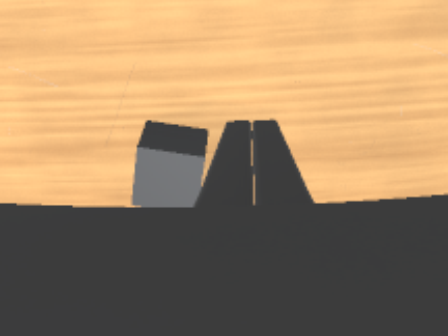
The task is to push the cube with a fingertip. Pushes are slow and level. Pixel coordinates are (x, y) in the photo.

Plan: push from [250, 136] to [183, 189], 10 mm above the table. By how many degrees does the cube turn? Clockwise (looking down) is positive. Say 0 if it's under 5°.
24
